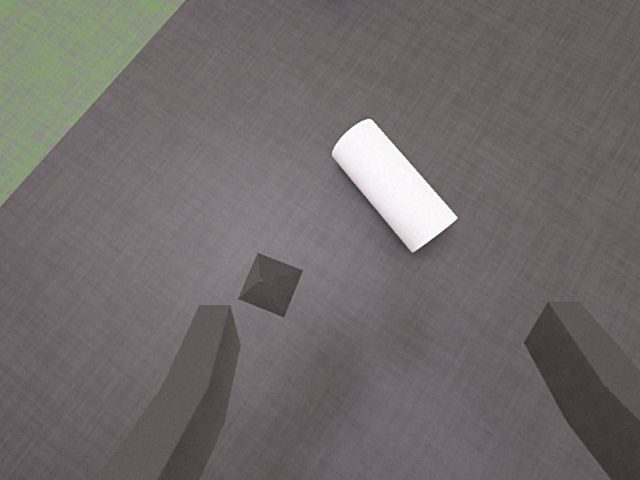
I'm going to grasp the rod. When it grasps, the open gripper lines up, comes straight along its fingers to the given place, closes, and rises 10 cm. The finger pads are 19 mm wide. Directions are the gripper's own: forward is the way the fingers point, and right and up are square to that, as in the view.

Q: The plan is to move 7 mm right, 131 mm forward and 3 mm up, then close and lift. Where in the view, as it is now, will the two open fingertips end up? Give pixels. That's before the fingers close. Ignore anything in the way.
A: (290, 141) and (440, 139)

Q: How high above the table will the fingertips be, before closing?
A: 28 mm

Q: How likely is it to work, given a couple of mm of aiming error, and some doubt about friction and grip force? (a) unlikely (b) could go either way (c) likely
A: a

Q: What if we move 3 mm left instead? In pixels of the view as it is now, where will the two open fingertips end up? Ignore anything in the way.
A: (227, 326) and (525, 323)

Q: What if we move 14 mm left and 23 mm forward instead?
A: (210, 272) and (463, 269)

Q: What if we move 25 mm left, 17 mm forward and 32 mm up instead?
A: (138, 207) and (456, 203)

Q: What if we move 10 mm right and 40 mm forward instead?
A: (281, 242) and (511, 239)
